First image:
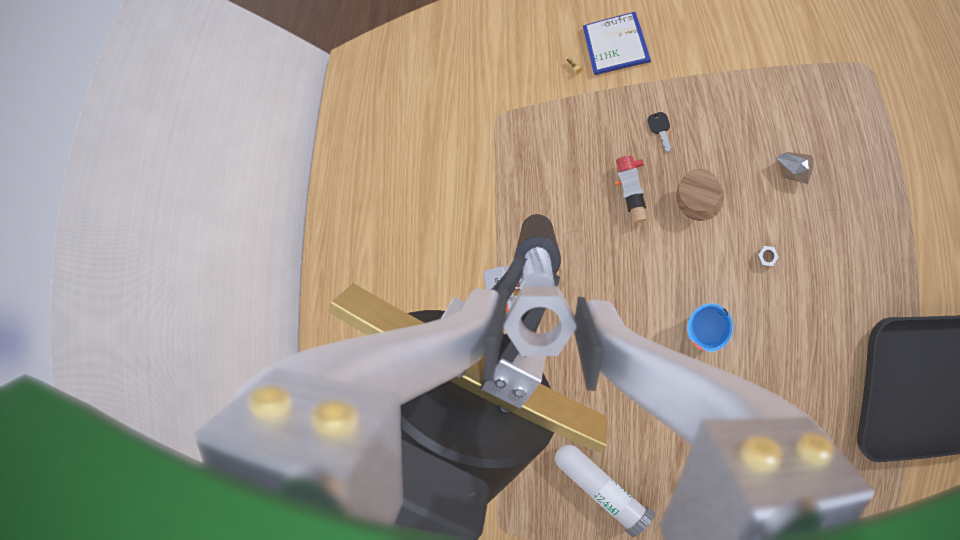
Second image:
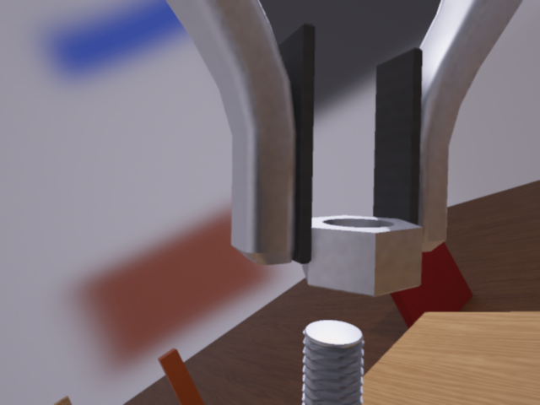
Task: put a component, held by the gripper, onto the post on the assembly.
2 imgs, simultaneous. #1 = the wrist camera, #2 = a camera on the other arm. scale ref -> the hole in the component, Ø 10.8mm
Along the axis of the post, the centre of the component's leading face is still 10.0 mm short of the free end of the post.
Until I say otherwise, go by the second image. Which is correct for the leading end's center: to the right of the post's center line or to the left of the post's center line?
Right
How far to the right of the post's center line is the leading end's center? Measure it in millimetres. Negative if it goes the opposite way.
3.4
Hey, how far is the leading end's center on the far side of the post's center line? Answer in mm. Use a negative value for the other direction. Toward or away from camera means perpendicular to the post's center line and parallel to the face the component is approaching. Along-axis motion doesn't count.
-2.7
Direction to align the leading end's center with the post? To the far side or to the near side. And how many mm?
Far side, 2.7 mm
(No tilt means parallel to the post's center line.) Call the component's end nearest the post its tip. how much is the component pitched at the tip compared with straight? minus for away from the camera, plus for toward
-2°
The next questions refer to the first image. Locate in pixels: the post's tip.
(537, 289)
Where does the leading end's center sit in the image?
(540, 314)
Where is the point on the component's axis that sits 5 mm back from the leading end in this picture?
(540, 321)
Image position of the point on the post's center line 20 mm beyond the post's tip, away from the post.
(537, 312)
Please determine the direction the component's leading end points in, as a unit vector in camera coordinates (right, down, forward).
[0.16, -0.25, 0.96]
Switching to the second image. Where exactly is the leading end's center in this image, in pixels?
(356, 277)
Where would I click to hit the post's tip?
(333, 331)
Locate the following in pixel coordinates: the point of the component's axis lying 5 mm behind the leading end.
(356, 245)
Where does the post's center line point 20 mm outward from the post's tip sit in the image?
(335, 211)
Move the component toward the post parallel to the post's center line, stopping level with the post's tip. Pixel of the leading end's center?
(355, 340)
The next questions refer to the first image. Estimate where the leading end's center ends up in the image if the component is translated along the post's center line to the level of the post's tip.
(540, 303)
